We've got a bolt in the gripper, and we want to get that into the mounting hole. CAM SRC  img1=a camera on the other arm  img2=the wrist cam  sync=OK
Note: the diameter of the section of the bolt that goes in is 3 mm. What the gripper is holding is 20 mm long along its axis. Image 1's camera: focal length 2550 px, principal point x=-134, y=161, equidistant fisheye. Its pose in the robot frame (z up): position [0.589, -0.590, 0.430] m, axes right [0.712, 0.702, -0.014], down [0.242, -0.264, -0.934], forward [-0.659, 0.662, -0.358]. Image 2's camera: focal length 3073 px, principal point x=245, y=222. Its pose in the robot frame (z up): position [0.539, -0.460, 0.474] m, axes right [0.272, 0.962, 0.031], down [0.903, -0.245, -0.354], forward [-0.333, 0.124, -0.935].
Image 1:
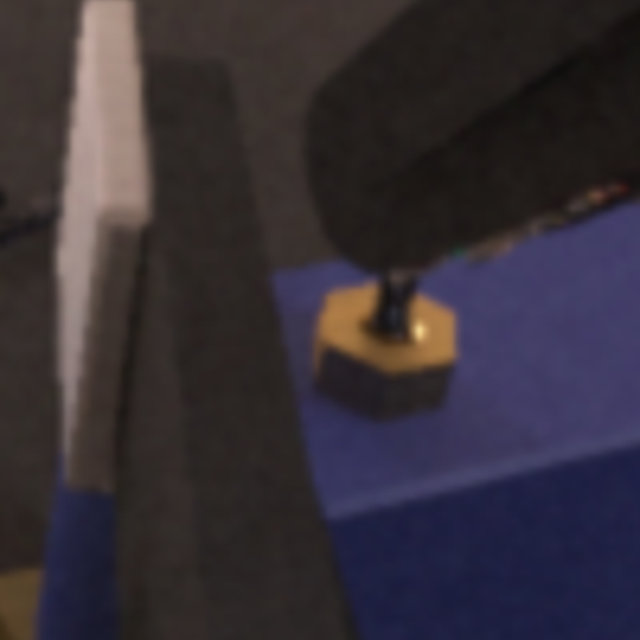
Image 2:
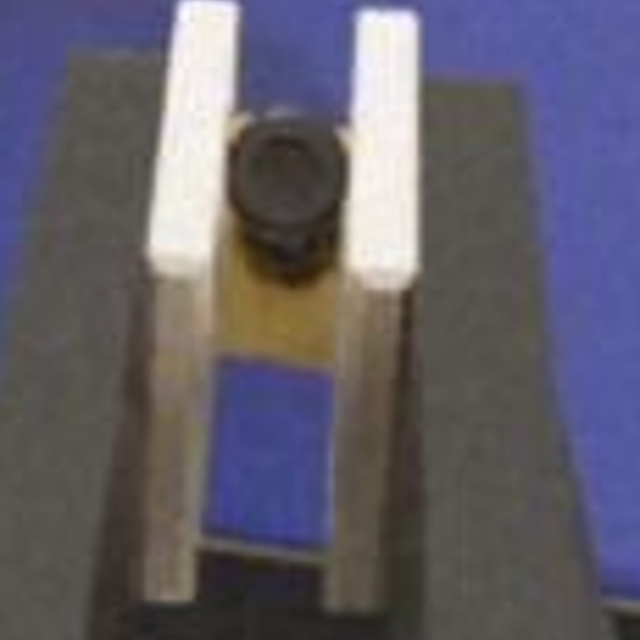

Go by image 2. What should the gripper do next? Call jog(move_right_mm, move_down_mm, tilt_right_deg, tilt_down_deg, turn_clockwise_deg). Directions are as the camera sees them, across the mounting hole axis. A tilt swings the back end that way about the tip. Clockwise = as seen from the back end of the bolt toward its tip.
jog(0.2, 0.0, 0, 0, 0)
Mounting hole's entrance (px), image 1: x=390, y=326
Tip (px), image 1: x=388, y=325
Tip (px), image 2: x=286, y=237
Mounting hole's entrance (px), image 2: x=290, y=238
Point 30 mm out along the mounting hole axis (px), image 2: x=299, y=129
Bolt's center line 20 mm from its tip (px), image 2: x=287, y=170
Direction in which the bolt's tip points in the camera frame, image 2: [0.01, 0.13, 0.99]
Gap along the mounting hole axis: 0 mm
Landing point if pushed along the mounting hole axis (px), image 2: x=286, y=238
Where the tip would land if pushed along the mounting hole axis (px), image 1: x=388, y=327
